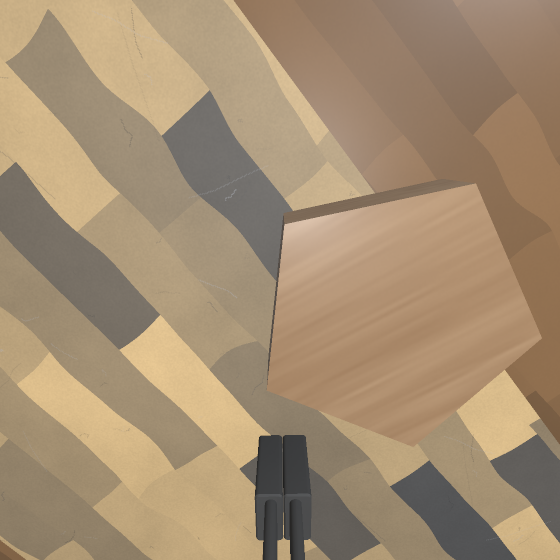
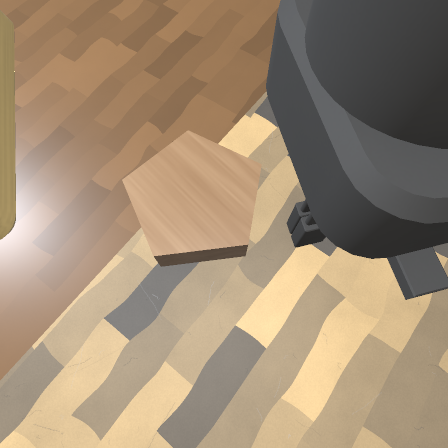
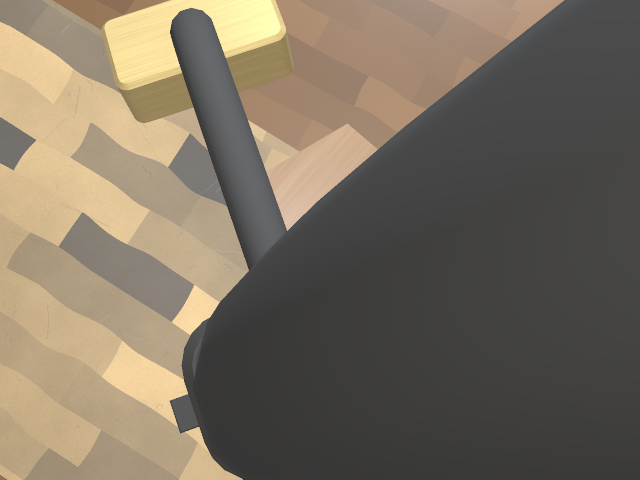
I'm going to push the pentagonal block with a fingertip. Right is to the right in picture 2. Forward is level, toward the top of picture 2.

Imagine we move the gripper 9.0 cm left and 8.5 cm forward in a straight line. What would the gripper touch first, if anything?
The pentagonal block
